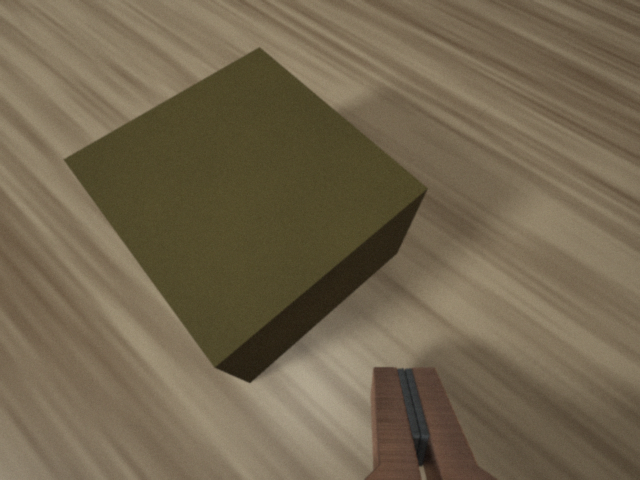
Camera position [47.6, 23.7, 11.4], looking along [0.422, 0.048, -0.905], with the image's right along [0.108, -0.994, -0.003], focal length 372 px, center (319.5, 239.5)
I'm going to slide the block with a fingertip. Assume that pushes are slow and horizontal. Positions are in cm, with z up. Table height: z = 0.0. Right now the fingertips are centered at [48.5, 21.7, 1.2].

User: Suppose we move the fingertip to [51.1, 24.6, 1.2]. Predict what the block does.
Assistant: It slides along with almost no turn.

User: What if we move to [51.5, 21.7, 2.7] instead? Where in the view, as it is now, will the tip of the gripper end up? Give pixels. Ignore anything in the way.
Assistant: [414, 252]

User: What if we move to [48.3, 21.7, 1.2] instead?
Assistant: [401, 391]
